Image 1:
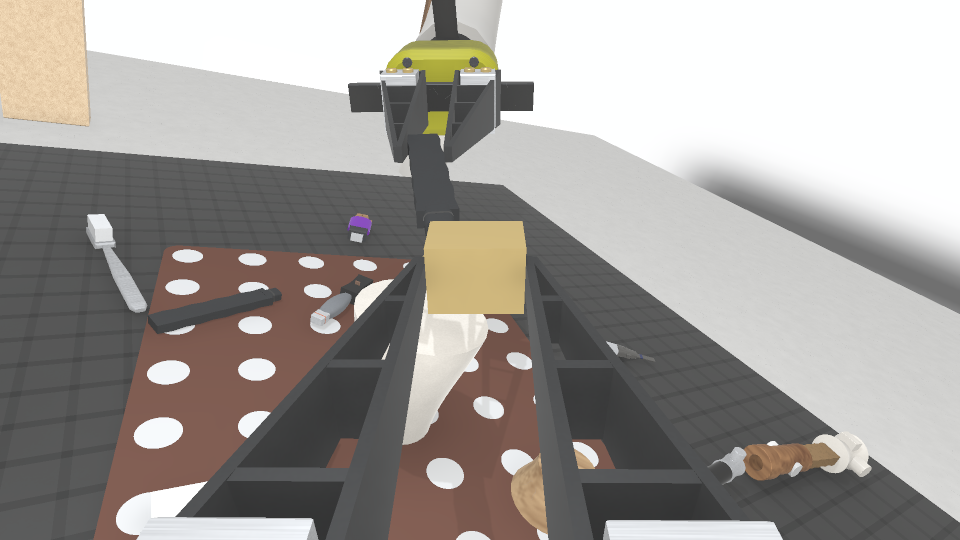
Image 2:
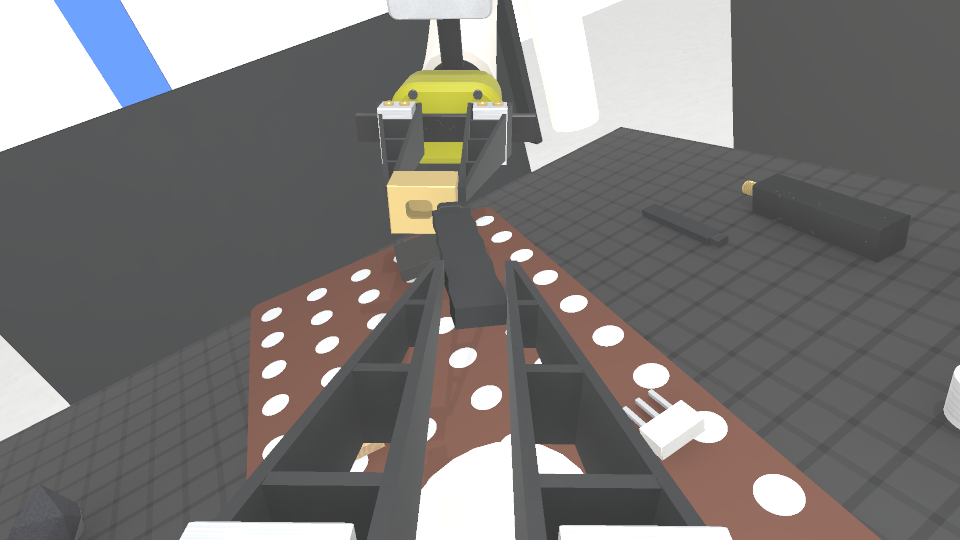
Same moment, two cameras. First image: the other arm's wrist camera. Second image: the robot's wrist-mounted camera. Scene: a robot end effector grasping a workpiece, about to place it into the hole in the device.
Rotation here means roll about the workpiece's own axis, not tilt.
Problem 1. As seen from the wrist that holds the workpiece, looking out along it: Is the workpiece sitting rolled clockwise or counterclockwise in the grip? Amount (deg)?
1° counterclockwise

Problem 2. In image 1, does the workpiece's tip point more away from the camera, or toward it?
toward

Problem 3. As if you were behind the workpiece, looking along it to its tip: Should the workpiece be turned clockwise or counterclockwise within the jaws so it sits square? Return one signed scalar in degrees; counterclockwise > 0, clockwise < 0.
-1

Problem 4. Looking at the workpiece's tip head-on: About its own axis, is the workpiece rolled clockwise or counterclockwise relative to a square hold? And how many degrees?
1° clockwise

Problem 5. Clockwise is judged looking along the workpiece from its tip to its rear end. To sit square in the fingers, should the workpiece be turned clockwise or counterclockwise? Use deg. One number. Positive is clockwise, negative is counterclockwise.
-1
